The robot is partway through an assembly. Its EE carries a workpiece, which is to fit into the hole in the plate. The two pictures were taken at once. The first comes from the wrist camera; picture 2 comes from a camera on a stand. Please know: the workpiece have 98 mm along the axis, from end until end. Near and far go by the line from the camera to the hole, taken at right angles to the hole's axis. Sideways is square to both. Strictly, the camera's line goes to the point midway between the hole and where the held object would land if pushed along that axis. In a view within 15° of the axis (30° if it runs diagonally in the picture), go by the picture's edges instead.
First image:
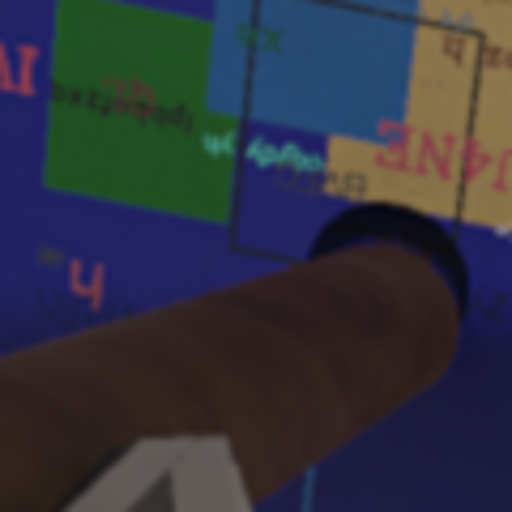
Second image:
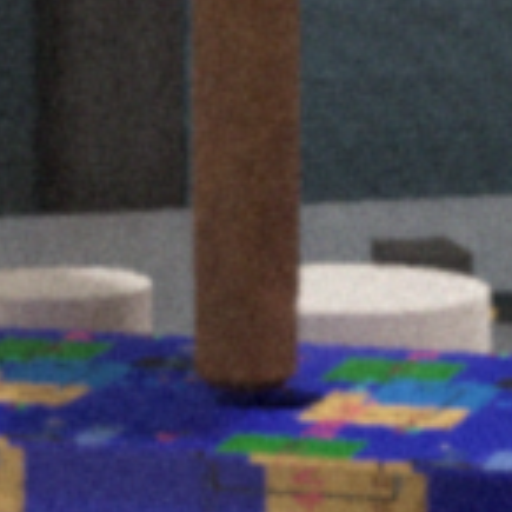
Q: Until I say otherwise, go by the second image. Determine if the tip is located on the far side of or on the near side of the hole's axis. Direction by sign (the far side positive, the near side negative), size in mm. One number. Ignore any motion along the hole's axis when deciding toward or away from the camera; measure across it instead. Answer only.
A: -0.1

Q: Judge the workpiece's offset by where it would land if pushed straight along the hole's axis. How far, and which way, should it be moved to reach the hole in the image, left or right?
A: 3.3 mm right

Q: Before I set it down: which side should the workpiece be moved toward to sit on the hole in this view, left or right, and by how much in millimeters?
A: Right, 3.3 millimeters
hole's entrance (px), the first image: (387, 283)
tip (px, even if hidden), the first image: (387, 319)
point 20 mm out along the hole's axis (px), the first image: (309, 315)
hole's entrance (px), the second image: (269, 398)
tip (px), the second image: (246, 383)
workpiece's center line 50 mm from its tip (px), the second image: (246, 35)
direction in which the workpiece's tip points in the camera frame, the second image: [-0.01, 0.99, 0.16]
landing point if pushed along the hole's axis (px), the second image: (246, 399)
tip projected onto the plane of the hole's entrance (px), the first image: (394, 316)
